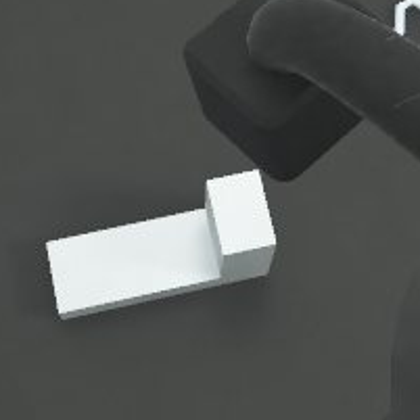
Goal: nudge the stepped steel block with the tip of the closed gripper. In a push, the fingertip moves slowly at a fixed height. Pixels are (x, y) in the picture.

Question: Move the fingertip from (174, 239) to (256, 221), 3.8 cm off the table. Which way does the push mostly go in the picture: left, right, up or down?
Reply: right

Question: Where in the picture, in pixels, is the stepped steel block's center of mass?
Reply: (189, 245)

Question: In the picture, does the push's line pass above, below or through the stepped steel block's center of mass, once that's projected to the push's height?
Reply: Through it

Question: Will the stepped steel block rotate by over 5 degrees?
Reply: No
